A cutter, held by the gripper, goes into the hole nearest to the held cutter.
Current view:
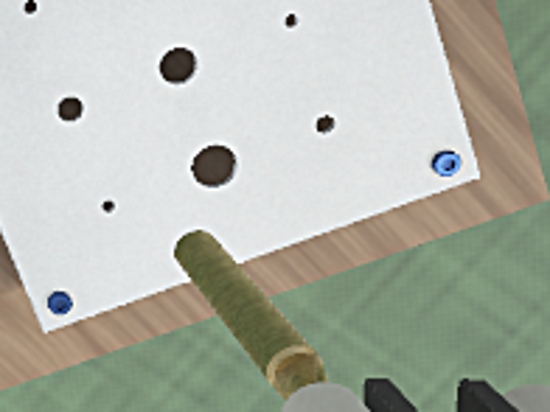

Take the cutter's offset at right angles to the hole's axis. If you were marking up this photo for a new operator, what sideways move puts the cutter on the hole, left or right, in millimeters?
Left, 2.0 mm

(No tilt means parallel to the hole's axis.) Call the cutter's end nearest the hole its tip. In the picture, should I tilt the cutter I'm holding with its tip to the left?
No

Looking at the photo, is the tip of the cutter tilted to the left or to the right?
To the left.

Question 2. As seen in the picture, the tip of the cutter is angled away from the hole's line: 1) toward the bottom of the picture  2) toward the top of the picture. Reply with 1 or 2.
2

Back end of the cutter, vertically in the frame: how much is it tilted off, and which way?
6.0°, down

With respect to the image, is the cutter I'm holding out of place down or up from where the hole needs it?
up
